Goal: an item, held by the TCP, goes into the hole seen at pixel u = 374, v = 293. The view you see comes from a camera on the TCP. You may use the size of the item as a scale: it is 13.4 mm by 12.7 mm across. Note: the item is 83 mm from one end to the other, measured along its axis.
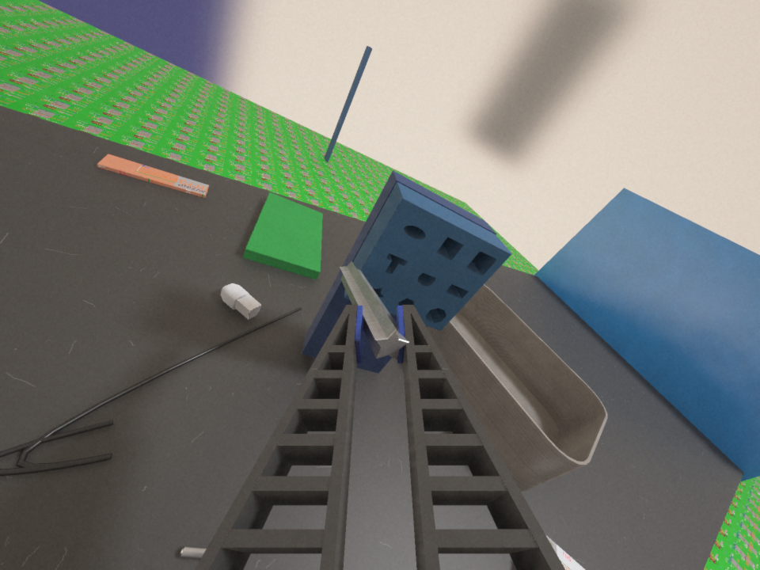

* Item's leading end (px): (349, 271)
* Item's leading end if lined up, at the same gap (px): (375, 297)
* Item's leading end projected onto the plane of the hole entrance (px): (349, 268)
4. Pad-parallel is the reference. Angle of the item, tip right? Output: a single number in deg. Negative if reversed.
-16.3
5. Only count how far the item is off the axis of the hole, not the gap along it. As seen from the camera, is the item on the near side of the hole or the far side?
near
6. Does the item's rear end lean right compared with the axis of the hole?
Yes
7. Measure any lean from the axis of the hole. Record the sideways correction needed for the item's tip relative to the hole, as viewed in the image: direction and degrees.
Right, 12.2°
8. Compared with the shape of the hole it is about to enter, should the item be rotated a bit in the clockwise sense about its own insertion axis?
Yes
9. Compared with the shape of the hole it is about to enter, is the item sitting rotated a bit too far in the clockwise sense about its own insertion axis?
No
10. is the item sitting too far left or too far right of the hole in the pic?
too far left
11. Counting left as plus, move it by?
-16 mm
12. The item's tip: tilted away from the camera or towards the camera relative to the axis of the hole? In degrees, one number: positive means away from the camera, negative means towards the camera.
15.4
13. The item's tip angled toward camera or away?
away
